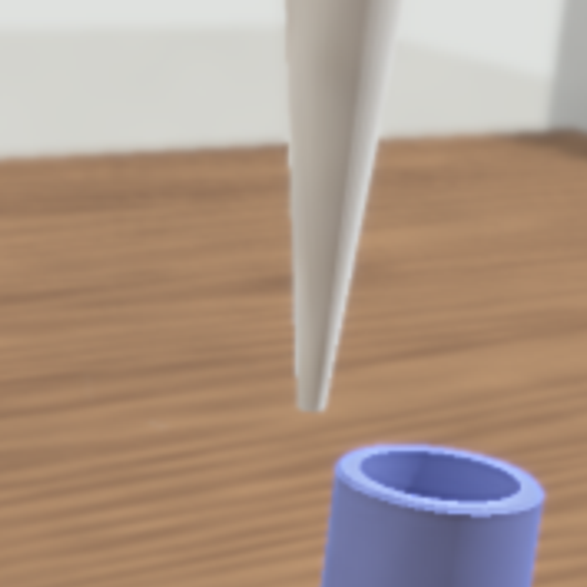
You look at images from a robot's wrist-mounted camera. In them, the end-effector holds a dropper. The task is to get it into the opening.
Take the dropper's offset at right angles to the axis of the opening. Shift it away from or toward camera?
Away

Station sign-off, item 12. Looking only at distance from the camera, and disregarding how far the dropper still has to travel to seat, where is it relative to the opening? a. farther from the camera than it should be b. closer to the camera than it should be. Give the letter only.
b

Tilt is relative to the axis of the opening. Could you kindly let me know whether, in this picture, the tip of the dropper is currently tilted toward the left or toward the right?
The tip is tilted toward the right.

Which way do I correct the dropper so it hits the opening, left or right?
right

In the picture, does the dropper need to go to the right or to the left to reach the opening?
It needs to go to the right.
